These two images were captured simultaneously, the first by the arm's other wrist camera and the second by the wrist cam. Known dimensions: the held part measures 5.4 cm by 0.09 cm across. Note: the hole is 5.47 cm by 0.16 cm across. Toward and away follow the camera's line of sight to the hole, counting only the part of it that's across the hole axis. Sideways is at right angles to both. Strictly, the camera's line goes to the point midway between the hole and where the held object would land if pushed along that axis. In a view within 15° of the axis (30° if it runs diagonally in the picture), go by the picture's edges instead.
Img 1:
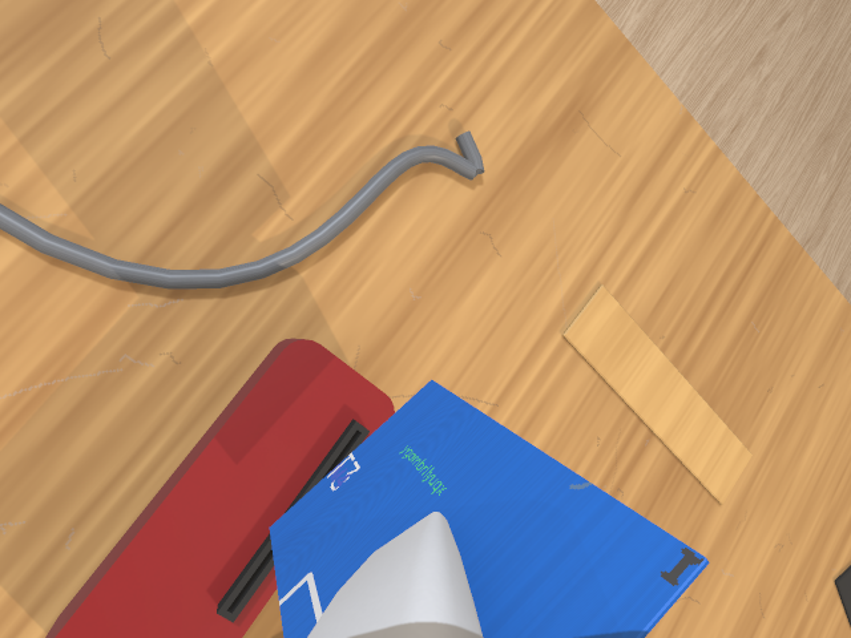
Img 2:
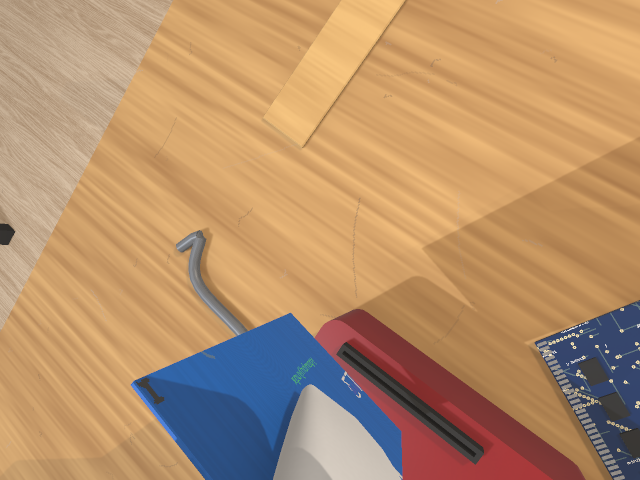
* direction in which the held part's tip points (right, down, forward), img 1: [-0.34, -0.12, 0.93]
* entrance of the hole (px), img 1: [297, 517]
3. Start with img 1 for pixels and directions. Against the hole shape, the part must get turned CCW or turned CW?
CCW
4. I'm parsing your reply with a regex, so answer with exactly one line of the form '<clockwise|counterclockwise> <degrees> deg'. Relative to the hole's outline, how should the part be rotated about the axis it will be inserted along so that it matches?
counterclockwise 11 deg
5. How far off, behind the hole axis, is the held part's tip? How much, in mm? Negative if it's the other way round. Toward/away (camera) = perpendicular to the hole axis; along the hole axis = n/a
-10
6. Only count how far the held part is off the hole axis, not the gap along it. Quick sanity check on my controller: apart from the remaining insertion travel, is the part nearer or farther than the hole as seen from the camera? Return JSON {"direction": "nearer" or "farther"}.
{"direction": "nearer"}
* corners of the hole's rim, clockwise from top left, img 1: [355, 432], [360, 435], [234, 610], [228, 607]
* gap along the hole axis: 11 mm
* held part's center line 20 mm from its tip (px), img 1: [374, 484]
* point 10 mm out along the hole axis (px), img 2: [401, 410]
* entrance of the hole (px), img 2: [405, 400]
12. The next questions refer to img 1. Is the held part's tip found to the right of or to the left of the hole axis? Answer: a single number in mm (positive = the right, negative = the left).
20
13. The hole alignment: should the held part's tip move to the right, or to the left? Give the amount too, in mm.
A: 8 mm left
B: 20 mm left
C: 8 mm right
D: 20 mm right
B
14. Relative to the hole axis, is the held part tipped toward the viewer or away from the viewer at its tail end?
away
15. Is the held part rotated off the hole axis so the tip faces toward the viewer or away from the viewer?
toward
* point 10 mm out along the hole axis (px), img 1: [302, 530]
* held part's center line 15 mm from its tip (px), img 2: [336, 383]
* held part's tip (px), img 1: [354, 451]
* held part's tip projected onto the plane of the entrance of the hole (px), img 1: [345, 443]
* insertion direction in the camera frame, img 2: [0.34, 0.05, 0.94]
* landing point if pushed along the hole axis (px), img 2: [351, 362]
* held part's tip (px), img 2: [343, 370]
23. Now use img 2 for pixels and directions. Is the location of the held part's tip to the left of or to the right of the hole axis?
left
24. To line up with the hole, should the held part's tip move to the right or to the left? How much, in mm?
right, 20 mm
